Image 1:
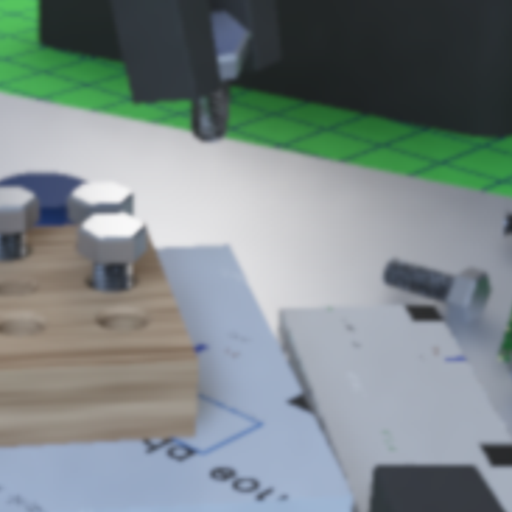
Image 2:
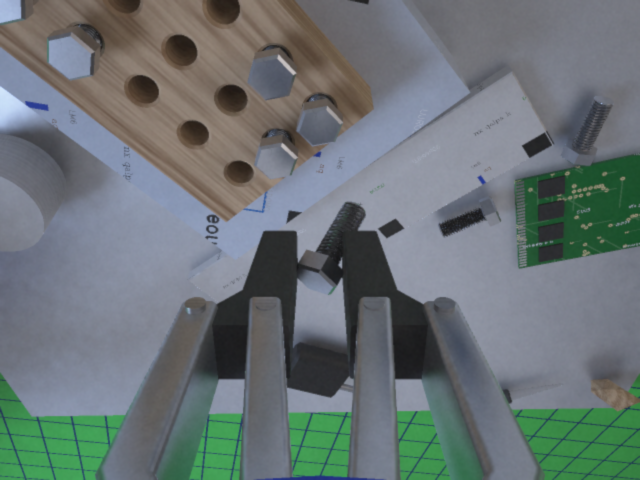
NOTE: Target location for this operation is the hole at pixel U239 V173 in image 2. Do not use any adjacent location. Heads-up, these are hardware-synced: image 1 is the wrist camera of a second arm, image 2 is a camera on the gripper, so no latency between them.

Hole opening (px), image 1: (123,318)
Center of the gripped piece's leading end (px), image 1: (209,129)
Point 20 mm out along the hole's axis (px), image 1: (124,223)
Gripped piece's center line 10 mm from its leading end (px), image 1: (210,96)
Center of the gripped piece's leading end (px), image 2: (354,209)
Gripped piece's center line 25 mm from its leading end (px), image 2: (317,274)
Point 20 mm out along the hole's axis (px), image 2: (232,208)
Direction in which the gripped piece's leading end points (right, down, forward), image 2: [0.45, -0.76, 0.47]
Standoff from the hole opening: 26.9 mm
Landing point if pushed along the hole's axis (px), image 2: (350,161)
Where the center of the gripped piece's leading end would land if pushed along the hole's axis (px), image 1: (204,250)
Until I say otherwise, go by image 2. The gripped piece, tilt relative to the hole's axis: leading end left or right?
Right
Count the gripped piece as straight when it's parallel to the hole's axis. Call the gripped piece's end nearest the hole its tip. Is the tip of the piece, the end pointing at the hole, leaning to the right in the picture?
Yes
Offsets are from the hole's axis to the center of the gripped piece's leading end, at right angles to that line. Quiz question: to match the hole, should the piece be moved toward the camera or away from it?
Away from it
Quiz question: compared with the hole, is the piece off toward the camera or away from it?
Toward it
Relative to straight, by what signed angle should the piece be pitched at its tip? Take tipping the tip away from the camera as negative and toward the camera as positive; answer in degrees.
-20°
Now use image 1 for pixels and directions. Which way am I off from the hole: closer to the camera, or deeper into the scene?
Deeper into the scene.
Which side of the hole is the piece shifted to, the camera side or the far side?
The far side, 35.3 mm.
